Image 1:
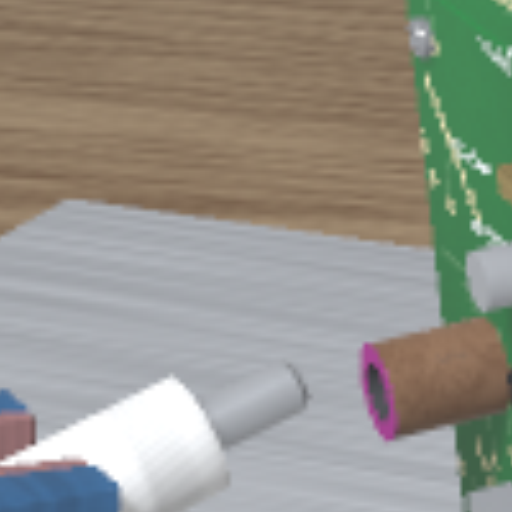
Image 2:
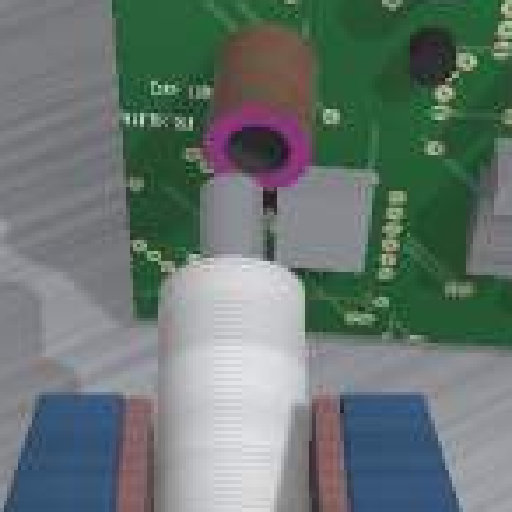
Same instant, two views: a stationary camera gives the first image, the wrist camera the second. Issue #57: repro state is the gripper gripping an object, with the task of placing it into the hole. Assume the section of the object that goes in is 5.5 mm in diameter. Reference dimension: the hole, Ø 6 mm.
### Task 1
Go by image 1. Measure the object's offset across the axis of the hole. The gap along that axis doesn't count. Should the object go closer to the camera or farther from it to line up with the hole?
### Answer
Closer
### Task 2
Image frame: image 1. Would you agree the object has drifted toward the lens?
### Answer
No
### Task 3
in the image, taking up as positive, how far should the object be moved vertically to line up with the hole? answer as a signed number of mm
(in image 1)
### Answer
-2.9 mm
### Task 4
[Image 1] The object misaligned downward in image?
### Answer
No
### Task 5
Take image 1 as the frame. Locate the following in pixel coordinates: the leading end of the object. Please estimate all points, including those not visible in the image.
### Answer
(298, 381)
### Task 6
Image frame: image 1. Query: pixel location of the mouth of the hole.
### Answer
(378, 392)
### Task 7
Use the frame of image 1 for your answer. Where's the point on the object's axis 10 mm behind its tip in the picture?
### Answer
(207, 428)
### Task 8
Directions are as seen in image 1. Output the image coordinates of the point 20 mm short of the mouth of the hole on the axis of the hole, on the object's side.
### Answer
(179, 441)
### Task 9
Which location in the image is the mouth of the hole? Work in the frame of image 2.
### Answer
(257, 150)
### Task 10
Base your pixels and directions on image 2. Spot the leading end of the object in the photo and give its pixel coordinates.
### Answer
(231, 184)
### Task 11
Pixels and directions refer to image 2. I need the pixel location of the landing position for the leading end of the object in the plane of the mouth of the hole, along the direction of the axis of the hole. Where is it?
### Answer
(239, 128)
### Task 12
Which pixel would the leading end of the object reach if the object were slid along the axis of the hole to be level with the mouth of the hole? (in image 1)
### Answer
(369, 364)
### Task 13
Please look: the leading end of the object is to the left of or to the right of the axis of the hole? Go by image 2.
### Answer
Left
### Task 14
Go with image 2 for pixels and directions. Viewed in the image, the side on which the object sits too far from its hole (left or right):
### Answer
Left
